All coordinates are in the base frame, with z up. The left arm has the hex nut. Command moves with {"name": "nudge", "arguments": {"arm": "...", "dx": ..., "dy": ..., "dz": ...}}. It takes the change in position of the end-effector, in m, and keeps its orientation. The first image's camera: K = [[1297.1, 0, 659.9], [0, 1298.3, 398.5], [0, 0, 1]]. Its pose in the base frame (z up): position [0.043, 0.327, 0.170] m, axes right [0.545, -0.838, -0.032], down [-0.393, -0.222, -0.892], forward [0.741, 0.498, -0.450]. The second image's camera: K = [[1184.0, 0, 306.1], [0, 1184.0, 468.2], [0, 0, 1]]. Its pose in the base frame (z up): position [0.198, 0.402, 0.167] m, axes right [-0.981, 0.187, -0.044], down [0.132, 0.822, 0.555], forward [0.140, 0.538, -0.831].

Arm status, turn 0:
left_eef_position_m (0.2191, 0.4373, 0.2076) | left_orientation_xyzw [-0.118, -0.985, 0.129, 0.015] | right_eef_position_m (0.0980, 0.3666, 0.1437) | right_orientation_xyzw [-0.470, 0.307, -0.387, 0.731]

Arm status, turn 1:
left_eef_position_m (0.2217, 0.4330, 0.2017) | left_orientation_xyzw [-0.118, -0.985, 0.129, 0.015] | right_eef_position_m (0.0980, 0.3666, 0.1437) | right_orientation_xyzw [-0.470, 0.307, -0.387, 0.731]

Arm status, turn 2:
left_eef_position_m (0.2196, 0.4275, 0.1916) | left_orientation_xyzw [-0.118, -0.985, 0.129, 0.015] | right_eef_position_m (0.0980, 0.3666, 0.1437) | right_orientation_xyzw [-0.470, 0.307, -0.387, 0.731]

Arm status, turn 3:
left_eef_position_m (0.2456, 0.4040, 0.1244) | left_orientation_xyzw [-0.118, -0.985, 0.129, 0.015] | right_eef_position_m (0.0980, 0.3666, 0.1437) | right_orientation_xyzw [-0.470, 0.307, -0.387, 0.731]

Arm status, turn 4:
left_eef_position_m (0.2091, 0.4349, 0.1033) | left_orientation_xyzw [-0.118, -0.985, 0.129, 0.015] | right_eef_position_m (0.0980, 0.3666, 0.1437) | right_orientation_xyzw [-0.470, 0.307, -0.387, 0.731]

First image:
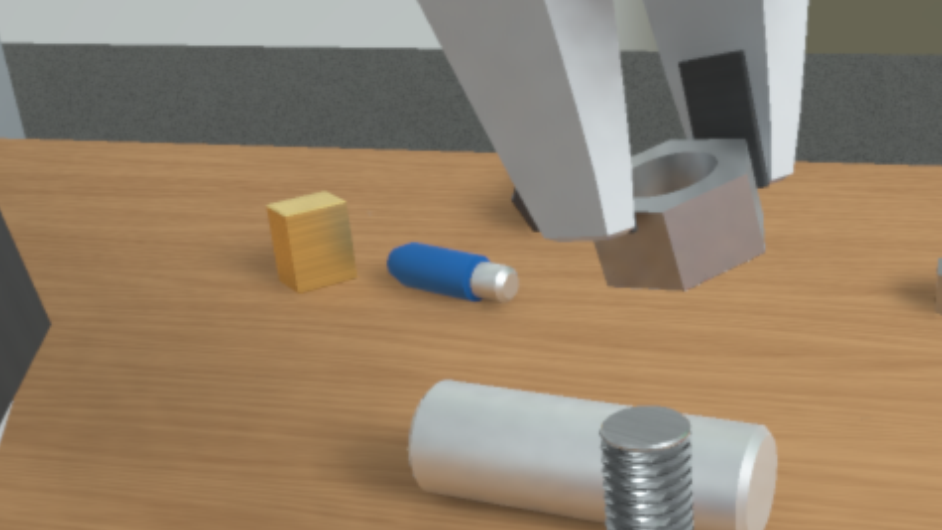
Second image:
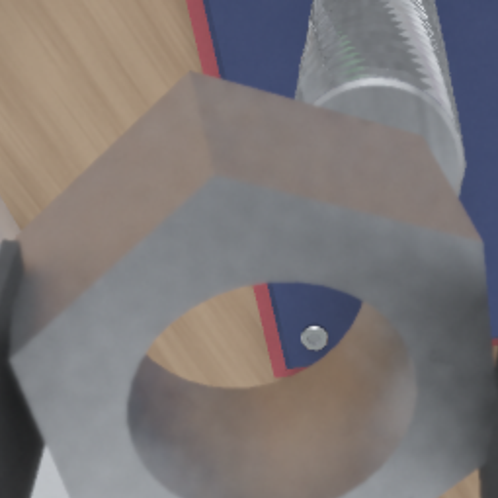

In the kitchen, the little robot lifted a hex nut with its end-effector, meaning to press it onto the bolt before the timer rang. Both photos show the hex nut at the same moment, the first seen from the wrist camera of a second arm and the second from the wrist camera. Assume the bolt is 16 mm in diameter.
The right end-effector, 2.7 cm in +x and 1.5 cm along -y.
{"name": "nudge", "arguments": {"arm": "right", "dx": 0.0270, "dy": -0.0150, "dz": 0.0000}}
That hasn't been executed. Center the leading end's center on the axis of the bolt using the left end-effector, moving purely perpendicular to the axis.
{"name": "nudge", "arguments": {"arm": "left", "dx": -0.0081, "dy": 0.0041, "dz": 0.0000}}
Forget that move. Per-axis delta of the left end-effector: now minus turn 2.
(-0.0105, 0.0074, -0.0883)
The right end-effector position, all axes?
(0.0980, 0.3666, 0.1437)
